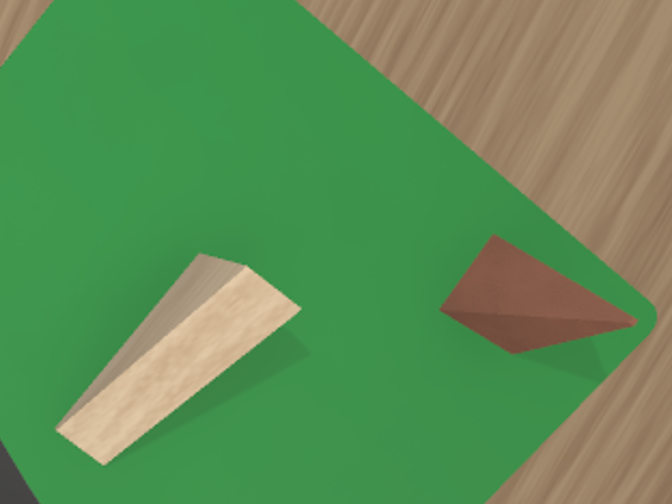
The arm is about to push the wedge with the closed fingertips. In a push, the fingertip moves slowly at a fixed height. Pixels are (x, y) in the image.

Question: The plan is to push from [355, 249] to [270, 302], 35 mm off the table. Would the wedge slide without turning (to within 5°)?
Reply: Yes
